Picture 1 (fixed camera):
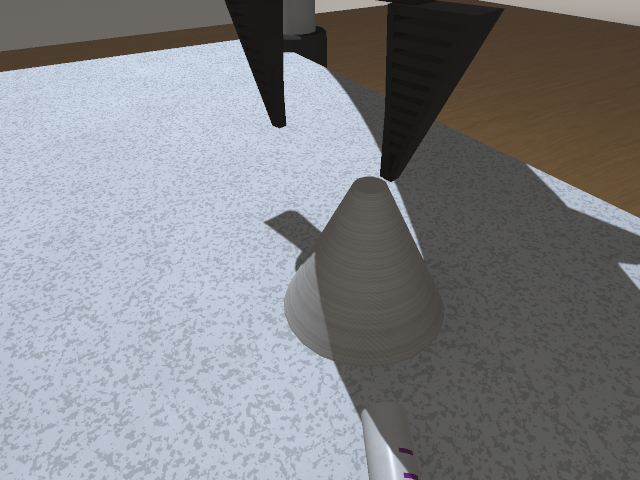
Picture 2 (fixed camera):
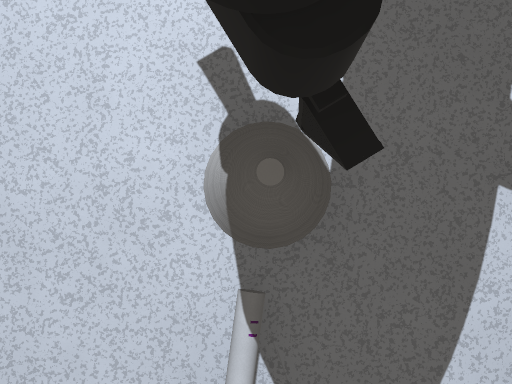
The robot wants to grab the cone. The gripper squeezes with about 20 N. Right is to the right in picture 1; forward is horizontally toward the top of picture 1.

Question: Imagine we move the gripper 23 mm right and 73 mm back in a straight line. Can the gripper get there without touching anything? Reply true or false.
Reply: true
